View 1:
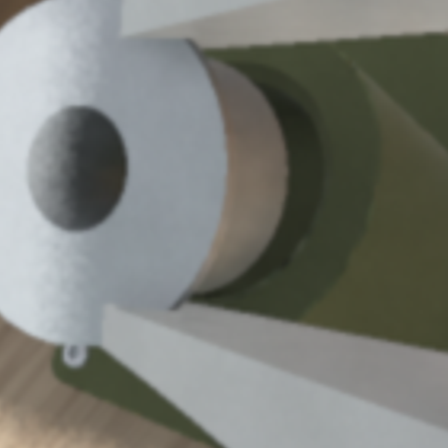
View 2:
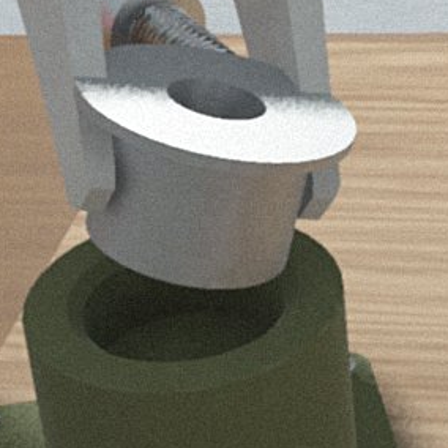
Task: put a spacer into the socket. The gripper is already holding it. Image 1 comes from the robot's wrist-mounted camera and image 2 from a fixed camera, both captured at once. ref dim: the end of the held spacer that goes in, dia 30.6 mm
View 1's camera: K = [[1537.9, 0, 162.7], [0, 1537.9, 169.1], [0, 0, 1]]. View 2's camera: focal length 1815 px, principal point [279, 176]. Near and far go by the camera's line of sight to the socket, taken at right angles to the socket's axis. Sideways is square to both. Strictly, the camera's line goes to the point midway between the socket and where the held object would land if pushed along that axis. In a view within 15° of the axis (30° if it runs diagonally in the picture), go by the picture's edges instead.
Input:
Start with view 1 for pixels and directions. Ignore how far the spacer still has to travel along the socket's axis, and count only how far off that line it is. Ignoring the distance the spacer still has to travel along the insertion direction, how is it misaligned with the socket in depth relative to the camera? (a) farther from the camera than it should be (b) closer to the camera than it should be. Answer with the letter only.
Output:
b

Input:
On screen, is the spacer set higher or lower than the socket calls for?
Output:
lower

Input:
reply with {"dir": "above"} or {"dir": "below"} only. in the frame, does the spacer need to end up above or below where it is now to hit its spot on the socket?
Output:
{"dir": "above"}

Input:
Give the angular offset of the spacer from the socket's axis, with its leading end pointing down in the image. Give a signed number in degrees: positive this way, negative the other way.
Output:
-16

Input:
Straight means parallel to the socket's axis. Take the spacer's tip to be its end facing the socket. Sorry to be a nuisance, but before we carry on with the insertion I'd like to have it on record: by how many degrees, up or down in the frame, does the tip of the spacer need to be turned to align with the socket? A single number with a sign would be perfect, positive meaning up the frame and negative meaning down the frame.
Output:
-16°
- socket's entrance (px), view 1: [212, 182]
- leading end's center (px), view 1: [183, 174]
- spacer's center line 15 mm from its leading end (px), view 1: [115, 170]
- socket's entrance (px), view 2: [182, 293]
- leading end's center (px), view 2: [186, 238]
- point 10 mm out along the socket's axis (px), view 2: [175, 237]
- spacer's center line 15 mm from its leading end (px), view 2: [206, 147]
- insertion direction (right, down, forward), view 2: [0.08, 0.86, 0.50]
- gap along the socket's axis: 9 mm
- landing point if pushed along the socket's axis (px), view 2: [192, 286]
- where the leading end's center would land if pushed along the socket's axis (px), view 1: [216, 197]
